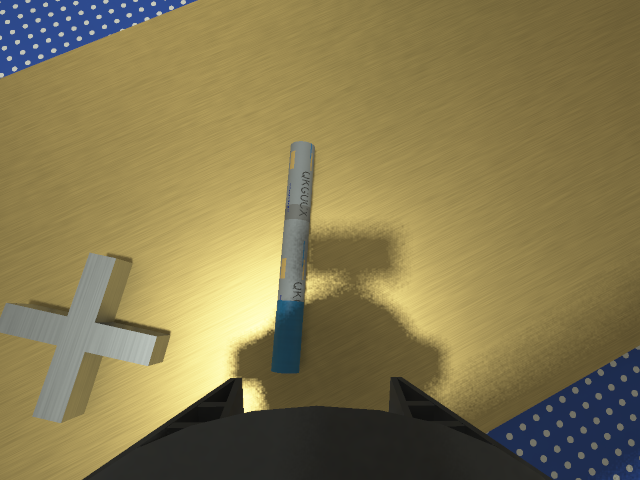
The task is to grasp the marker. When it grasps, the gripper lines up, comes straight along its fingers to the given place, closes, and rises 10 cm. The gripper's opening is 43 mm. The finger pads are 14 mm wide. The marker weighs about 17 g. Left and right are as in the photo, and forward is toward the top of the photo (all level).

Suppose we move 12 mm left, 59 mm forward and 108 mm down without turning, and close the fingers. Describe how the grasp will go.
It's held firmly, and lifts cleanly.

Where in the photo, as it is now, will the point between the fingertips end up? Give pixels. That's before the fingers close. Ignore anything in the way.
(297, 258)
